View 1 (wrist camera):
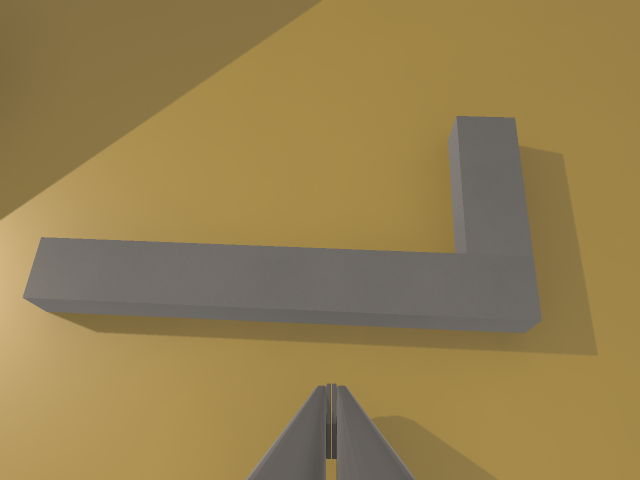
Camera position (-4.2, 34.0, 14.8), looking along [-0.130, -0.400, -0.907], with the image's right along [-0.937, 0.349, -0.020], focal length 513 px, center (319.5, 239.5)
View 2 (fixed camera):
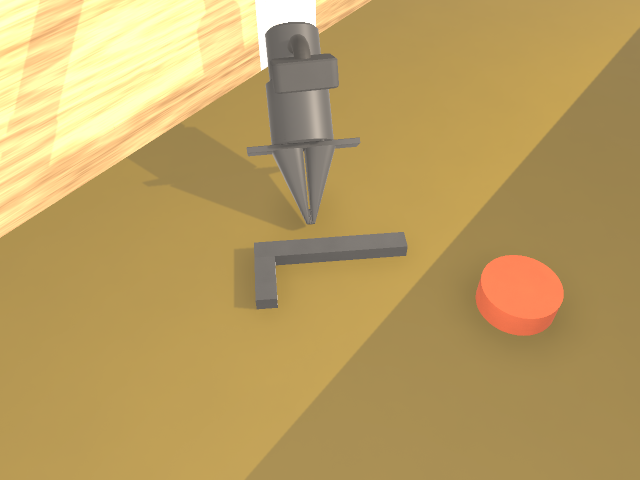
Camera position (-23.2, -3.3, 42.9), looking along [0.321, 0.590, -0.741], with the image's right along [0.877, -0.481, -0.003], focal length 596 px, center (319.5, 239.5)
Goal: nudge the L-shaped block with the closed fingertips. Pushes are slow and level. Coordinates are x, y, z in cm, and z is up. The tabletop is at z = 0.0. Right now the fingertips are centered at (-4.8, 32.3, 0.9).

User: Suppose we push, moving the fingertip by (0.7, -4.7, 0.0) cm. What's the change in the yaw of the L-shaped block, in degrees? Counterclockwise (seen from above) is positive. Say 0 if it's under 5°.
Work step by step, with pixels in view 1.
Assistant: The push goes from (331, 400) to (251, 254).
In view 1, it goes mostly up.
The center of mass is at (336, 260).
The push's line passes left of the center of mass.
Pushing up, left of the center of mass, turns it clockwise.
Answer: -17

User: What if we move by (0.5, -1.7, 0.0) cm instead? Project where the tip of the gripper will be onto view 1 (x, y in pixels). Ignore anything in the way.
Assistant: (292, 345)

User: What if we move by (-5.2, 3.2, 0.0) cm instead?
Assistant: (571, 450)
